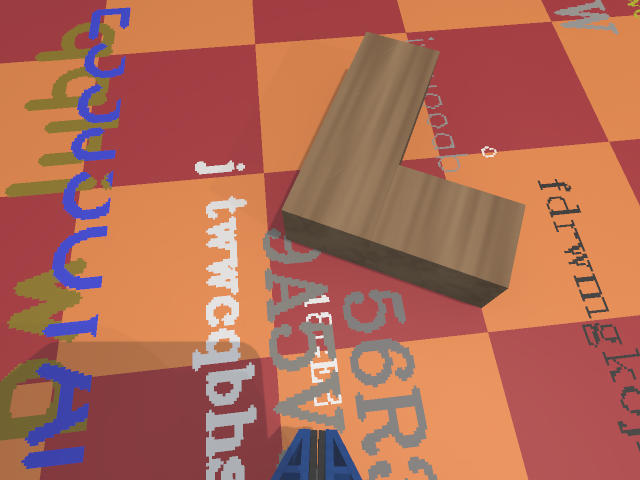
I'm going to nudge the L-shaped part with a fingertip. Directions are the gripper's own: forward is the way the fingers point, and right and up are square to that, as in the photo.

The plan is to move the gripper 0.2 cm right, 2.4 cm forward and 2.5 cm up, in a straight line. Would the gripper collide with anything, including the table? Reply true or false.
false
